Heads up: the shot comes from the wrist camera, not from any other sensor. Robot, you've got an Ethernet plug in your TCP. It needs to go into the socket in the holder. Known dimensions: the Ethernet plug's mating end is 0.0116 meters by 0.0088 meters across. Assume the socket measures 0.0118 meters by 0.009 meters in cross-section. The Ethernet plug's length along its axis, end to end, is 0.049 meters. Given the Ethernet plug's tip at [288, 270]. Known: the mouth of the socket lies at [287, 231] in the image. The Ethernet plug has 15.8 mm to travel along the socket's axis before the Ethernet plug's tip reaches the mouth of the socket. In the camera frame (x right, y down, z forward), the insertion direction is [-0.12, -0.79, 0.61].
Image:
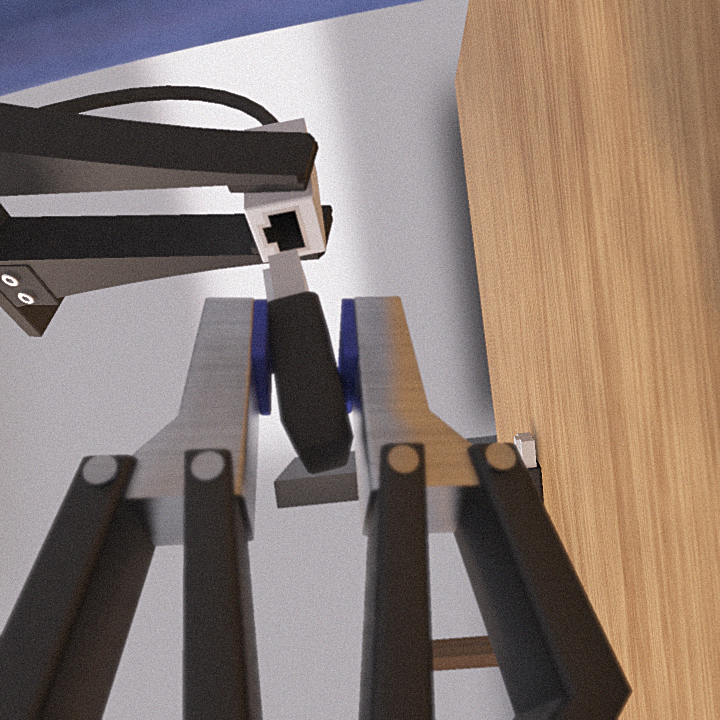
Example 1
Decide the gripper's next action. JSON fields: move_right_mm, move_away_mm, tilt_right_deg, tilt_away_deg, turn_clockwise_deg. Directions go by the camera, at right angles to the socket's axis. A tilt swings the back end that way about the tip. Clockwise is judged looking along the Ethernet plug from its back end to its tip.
{"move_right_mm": 0.2, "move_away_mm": 1.9, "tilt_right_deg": -5, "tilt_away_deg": 1, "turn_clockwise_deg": 0}
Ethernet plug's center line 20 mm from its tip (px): [300, 335]
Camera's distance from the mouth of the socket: 14.4 cm
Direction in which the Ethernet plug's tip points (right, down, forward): [-0.20, -0.76, 0.61]
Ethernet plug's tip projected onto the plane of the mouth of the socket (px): [285, 225]
